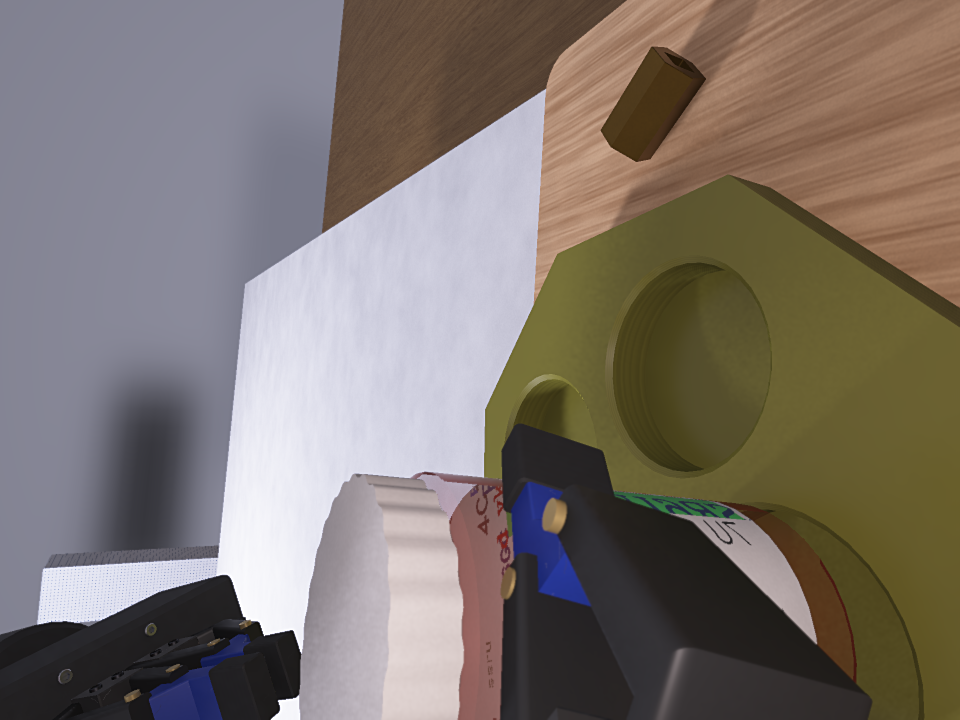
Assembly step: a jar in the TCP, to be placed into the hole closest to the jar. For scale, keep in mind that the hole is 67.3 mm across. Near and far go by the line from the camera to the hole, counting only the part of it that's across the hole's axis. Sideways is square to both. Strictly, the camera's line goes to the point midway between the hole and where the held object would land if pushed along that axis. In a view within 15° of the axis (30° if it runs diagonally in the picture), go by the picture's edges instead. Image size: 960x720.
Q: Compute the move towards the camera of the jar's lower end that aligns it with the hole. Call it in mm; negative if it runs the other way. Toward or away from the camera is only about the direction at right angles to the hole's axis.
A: 1

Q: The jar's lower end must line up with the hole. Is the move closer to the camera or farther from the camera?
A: Closer

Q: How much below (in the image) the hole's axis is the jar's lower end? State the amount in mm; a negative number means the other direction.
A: -4

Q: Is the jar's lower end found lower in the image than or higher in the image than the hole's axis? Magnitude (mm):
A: 4 mm higher

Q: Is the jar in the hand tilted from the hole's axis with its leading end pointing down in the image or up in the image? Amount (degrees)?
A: 6 degrees down

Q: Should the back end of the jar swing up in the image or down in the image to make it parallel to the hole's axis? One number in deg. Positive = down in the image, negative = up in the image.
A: 6

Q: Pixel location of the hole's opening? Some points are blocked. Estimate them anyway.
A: (773, 643)

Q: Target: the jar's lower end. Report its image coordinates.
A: (741, 629)

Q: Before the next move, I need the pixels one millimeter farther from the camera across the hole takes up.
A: 3.1

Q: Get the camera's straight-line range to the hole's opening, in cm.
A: 19.1 cm

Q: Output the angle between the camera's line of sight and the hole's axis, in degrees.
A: 40

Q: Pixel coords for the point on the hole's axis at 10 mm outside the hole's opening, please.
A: (746, 649)

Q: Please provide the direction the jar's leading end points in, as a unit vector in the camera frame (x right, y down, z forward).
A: [0.89, 0.18, 0.42]

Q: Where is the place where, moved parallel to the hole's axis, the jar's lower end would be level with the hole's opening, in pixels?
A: (762, 625)

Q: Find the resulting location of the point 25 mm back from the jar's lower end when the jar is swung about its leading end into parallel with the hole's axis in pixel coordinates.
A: (669, 642)

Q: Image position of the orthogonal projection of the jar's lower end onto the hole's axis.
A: (752, 647)
